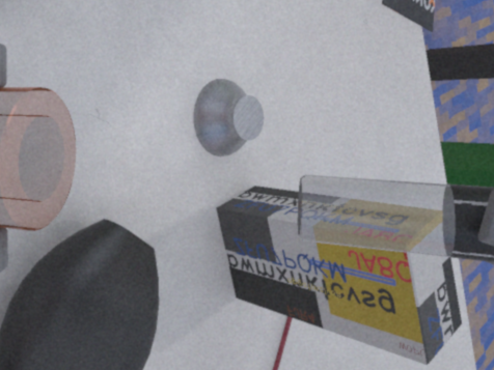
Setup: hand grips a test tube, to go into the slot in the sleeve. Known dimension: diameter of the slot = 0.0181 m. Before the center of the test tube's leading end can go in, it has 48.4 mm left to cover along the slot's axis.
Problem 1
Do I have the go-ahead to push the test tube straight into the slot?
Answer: Not yet. Swing the test tube's rear end 3° towards the camera, pivoting on its tip. Shift the test tube 6 mm up in the image and 34 mm towards the camera. Then guide it straight in.
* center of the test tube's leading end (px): [299, 206]
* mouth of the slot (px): [42, 158]
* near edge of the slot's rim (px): [18, 155]
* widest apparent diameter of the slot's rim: 87 px
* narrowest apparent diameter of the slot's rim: 45 px
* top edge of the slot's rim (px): [47, 115]
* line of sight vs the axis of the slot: 58°
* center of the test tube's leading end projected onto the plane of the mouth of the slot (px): [108, 191]
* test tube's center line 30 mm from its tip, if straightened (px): [449, 219]
